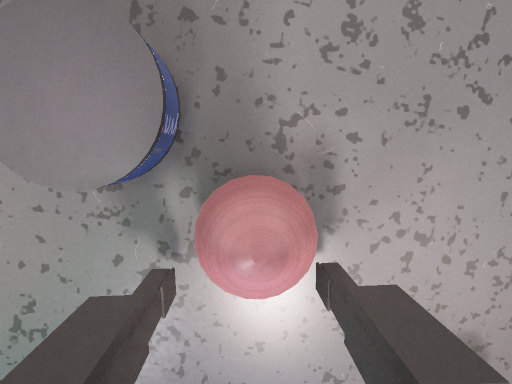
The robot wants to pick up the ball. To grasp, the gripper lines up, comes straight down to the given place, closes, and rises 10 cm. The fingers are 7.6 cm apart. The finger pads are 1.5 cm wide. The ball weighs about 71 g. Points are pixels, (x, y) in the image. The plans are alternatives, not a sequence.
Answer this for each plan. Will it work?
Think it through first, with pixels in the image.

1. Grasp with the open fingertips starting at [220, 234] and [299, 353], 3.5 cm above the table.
Way in: a finger hits the ball at [231, 240].
Answer: No.

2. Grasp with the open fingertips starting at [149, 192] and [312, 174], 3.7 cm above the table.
Way in: clear.
The fingers overlap it by 1.5 cm from their tips.
They meet a corner or a slope.
That's too steep for friction to hold.
Answer: No.
